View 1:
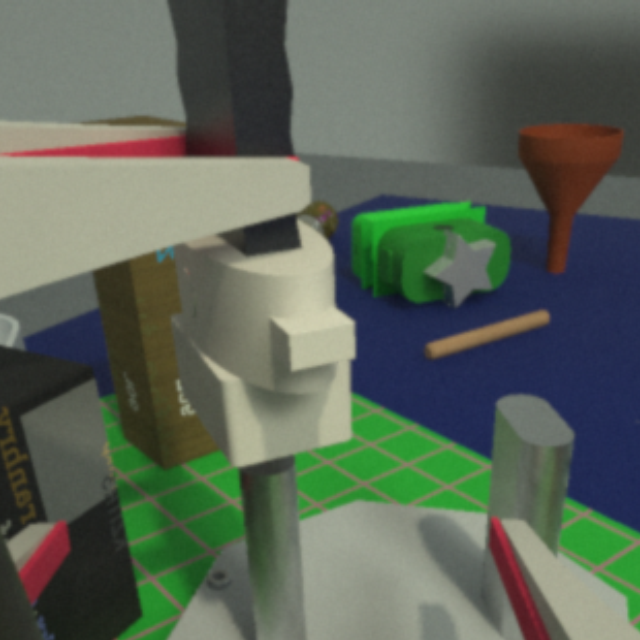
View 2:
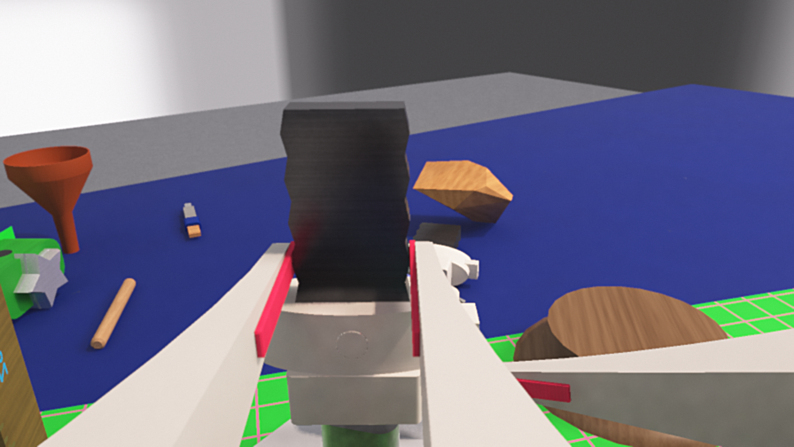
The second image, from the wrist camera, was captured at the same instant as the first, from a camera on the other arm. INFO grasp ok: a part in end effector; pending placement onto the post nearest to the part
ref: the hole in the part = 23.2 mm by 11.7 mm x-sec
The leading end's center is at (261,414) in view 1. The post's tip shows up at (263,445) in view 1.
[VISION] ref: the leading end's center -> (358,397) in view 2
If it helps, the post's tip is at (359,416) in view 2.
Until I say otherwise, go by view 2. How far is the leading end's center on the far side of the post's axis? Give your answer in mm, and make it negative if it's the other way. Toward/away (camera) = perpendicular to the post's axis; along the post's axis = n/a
0
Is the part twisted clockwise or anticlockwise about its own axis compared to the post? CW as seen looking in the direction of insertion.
Anticlockwise
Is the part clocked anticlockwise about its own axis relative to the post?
Yes
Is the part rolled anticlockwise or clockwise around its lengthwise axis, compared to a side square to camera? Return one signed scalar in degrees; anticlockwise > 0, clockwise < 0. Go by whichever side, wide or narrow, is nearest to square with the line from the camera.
-5
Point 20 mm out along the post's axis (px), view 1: (254,338)
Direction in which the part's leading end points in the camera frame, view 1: [0.03, 0.85, 0.53]
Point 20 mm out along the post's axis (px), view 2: (356,353)
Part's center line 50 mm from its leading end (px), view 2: (350,221)
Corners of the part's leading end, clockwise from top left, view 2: (302,373), (418,372), (421,425), (290,426)
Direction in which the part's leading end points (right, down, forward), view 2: [0.01, 0.92, 0.39]
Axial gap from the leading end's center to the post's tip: 6 mm
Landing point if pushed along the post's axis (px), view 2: (359,416)
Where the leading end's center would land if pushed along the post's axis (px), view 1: (264,445)
